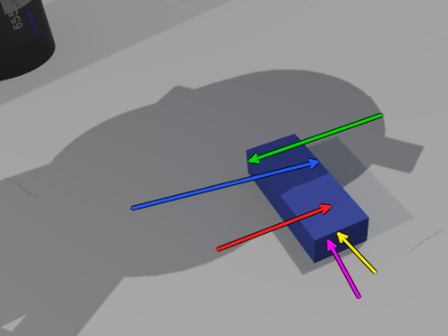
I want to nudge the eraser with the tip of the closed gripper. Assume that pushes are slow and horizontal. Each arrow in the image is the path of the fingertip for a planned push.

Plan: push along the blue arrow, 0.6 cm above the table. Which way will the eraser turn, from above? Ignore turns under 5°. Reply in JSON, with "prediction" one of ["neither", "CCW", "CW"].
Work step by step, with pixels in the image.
The push goes from (132, 208) to (317, 161).
In the image, it goes mostly right.
The center of mass is at (303, 193).
The push's line passes above the center of mass.
Pushing right, above the center of mass, turns it clockwise.
Answer: {"prediction": "CW"}
